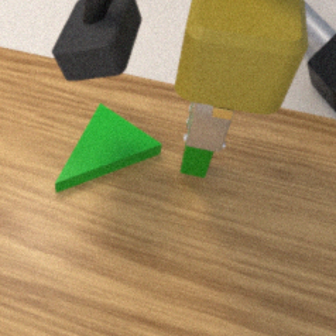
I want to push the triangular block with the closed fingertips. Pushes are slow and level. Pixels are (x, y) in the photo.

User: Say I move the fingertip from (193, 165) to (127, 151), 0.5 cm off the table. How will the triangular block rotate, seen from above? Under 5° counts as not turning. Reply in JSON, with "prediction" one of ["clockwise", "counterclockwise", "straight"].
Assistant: {"prediction": "counterclockwise"}
